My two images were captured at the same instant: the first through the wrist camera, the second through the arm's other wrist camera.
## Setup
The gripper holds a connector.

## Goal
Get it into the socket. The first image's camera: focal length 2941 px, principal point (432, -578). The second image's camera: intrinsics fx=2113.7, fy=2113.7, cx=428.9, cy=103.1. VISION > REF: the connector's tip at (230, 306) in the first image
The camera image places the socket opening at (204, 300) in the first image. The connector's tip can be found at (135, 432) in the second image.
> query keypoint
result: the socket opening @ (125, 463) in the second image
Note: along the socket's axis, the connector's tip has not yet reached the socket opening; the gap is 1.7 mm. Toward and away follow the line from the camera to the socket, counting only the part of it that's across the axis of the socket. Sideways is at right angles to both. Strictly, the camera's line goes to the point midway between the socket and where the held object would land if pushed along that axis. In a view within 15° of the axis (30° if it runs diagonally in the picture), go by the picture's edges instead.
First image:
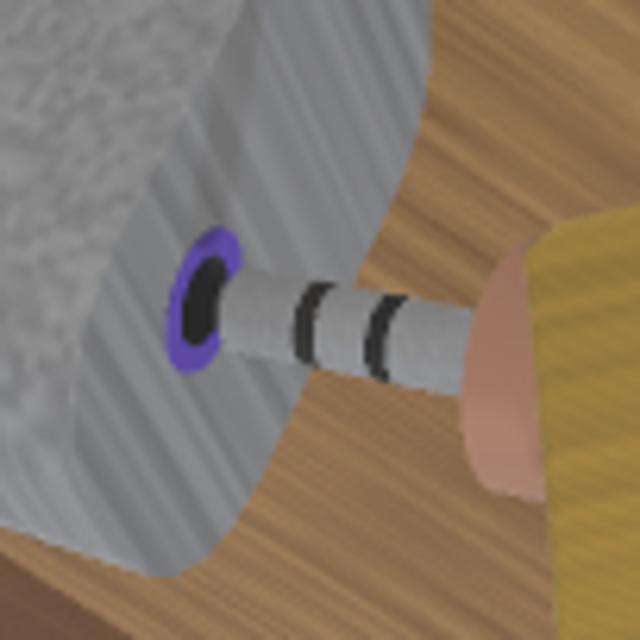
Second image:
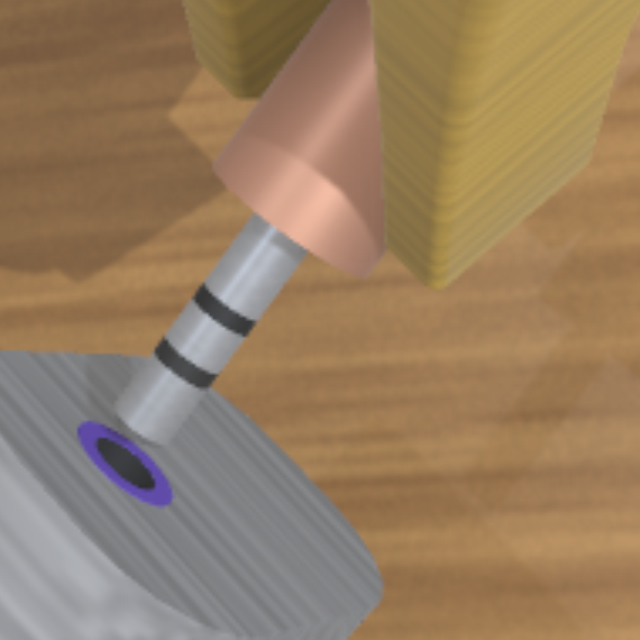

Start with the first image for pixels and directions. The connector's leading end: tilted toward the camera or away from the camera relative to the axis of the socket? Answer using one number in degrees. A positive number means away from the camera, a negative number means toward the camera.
4.2
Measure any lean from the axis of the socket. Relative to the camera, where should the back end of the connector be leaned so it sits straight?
Away from the camera
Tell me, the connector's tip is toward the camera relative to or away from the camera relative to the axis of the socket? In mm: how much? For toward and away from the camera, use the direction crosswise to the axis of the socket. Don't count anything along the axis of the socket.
0.7 mm toward
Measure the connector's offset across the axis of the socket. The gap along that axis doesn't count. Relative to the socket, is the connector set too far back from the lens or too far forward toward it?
Too far forward toward the lens, 0.7 mm.
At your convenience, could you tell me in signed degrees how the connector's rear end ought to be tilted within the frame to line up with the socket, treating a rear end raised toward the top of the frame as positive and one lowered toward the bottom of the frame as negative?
-4.0°
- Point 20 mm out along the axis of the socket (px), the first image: (625, 421)
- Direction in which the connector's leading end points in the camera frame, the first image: [-0.88, -0.02, 0.48]
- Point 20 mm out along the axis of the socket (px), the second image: (368, 181)
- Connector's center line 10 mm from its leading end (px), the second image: (245, 281)
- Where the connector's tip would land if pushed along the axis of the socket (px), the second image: (115, 455)
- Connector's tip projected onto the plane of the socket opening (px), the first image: (197, 297)
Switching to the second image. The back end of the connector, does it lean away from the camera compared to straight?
Yes
